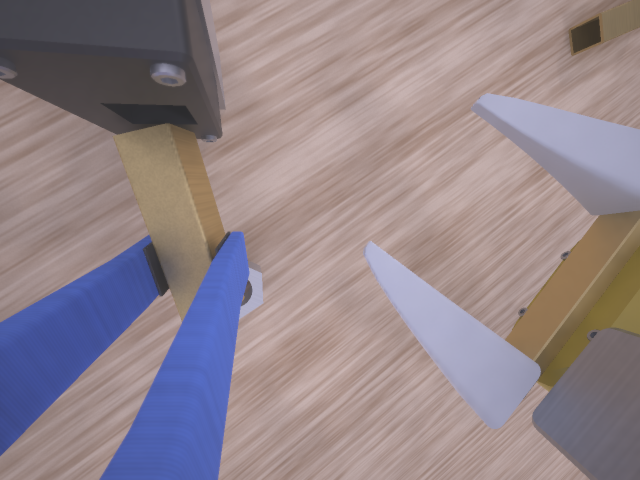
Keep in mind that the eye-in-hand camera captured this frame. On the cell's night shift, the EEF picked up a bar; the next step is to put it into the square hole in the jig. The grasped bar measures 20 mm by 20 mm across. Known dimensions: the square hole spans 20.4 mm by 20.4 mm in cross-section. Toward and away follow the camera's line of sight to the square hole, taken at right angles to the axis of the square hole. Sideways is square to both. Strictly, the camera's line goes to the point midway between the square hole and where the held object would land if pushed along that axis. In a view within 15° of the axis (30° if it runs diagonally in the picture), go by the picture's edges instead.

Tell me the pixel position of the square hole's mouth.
x=156, y=115

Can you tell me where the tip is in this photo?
x=157, y=134

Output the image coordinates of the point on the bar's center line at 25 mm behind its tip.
x=179, y=201

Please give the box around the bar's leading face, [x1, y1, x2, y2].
[110, 122, 196, 144]

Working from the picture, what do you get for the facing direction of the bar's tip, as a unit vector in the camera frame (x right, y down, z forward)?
[-0.21, -0.95, -0.23]

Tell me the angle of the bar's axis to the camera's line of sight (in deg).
76

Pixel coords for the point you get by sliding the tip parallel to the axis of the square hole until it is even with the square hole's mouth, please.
x=156, y=128

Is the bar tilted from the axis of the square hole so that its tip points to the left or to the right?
Left

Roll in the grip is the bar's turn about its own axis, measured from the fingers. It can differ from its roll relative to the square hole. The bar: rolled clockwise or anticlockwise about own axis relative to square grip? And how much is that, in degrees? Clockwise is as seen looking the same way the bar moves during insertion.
0°

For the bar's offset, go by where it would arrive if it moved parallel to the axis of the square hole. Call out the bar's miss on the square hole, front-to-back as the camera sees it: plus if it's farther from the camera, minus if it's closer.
+17.7 mm

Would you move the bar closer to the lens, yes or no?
Yes

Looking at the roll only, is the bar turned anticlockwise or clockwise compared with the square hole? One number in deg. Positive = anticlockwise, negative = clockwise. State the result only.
+16

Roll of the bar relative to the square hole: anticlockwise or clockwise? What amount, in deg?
16° anticlockwise

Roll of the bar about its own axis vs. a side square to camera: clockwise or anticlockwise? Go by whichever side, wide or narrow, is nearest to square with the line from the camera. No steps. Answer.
Anticlockwise

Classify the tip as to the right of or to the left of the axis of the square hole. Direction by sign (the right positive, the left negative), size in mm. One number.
-0.7
